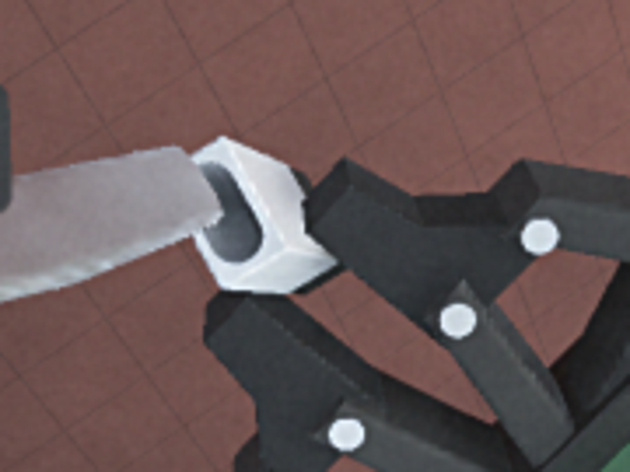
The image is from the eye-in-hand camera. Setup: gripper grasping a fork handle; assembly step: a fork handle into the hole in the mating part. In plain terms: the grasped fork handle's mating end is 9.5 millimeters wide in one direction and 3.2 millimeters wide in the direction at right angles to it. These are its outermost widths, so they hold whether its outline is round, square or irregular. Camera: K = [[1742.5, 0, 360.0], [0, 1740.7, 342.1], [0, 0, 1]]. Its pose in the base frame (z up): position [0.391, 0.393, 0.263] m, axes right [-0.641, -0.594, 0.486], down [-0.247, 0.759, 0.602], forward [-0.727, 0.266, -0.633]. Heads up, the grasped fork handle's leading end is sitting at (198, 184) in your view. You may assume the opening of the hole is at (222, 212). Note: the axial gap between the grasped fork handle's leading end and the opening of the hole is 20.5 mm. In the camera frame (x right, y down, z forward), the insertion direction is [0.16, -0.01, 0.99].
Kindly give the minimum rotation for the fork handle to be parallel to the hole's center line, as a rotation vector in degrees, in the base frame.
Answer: [4, 6, -4]
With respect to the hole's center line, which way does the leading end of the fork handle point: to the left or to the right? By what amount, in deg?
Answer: Left, 1°
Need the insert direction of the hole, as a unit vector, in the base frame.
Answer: [-0.82, 0.16, -0.55]
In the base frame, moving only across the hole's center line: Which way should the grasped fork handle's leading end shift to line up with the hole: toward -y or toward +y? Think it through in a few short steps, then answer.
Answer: Move to the right ≈ -2.4 mm, along [-0.52, -0.63, 0.58]
Move toward the bottom of the picture ≈ 1.7 mm, along [-0.26, 0.76, 0.59]
y: -2.4 × -0.63 + 1.7 × 0.76 = 2.8 mm
Answer: +y
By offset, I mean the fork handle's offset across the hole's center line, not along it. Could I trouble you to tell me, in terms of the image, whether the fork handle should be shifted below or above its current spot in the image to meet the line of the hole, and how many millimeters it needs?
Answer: Below, 1.7 mm
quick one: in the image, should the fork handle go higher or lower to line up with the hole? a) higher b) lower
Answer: b
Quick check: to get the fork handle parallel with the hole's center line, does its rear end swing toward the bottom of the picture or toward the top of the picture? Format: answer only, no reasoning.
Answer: Up
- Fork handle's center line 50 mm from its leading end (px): (48, 228)
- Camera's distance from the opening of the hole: 20.6 cm
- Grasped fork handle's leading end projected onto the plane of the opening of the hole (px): (242, 197)
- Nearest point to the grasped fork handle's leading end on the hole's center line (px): (176, 200)
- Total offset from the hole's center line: 3.0 mm
